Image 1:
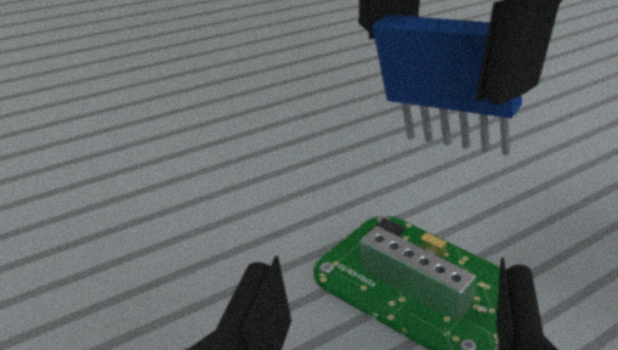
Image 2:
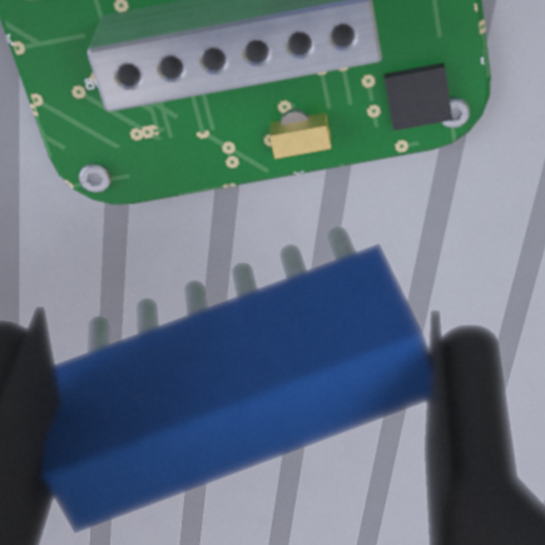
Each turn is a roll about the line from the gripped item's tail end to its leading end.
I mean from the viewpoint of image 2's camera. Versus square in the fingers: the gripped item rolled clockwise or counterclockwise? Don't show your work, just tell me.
Counterclockwise
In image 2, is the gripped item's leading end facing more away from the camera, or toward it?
Away
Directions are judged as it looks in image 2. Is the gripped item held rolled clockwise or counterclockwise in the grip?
Counterclockwise
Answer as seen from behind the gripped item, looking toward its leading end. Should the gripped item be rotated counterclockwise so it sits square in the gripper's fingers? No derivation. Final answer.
No
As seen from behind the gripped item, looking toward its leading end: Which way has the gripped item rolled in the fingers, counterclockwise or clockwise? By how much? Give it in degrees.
Counterclockwise, 18°
